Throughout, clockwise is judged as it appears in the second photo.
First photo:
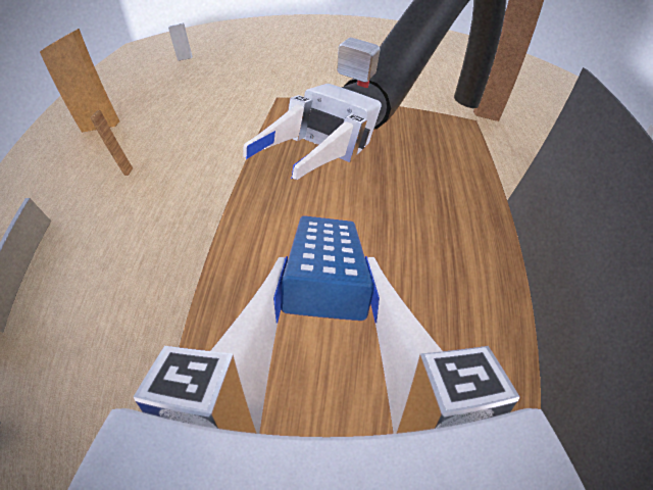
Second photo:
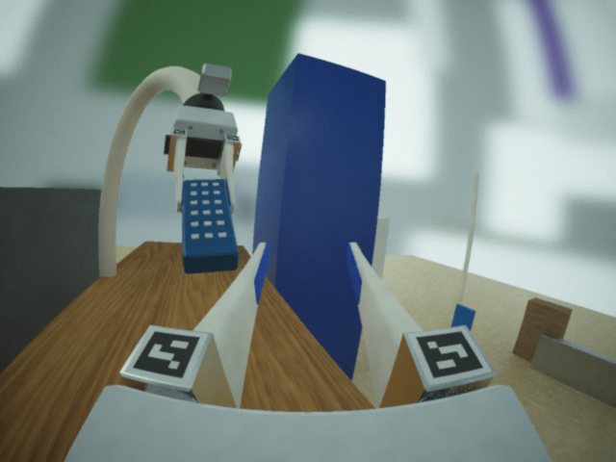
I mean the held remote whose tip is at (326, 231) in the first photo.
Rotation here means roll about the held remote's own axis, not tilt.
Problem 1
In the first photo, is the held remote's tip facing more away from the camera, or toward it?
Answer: away
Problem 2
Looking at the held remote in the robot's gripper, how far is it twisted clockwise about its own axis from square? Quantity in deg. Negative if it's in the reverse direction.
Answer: -7
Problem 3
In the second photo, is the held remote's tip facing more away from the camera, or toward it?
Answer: toward
